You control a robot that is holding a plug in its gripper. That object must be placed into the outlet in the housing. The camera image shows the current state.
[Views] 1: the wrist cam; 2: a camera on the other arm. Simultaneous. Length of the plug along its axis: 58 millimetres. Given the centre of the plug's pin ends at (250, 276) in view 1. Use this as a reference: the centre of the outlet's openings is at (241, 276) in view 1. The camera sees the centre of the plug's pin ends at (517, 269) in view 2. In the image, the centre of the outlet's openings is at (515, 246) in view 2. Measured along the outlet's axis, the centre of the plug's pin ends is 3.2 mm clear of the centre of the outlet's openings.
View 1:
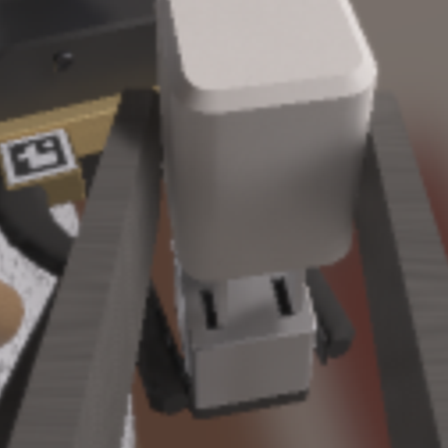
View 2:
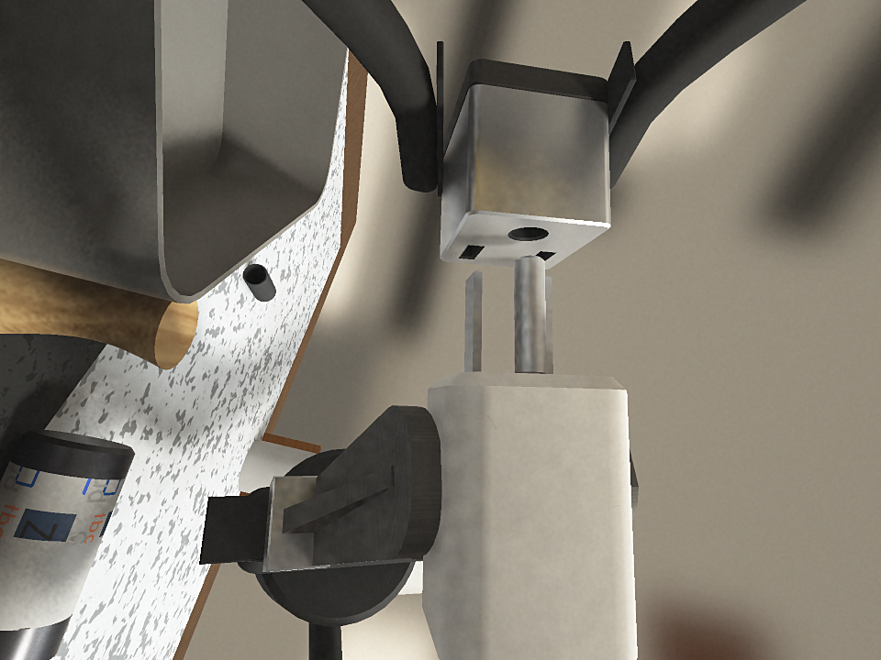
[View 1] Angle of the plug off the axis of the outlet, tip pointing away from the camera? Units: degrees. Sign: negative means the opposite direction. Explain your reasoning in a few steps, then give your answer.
If it were straight, the plug would be seen about 34° from end-on
It's seen about 34° from end-on
Its tail end leans 34 - 34 = 0°
=> 0

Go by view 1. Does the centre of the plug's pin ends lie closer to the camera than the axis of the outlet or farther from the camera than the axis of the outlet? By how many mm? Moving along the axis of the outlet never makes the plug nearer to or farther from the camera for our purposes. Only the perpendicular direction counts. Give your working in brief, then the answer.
View 1: tip at (250, 276), outlet at (241, 276)
View 2: tip at (517, 269), outlet at (515, 246)
Let g be the gap along the axis, d the offset away from view 1's camera, and s the offset to the right in view 1
s ≈ 1.6 mm
In view 1 it looks 0.0 mm out along the axis: 0.55 g + 0.83 d - 0.01 s = 0.0
In view 2 it looks 3.9 mm out along the axis: 0.95 g - 0.27 d + 0.17 s = 3.9
Solving: g = 3.2 mm, d = -2.1 mm
=> closer, 2.1 mm
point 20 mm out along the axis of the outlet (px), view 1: (243, 204)
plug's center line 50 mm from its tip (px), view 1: (260, 64)
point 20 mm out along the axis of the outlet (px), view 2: (514, 366)
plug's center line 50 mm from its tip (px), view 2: (518, 583)
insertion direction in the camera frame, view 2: [0.03, -0.99, 0.15]
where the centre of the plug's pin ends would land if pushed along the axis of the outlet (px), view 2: (517, 251)
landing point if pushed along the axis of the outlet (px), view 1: (250, 287)

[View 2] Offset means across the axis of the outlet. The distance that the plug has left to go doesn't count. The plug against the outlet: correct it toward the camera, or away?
toward the camera

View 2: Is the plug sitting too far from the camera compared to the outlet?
Yes
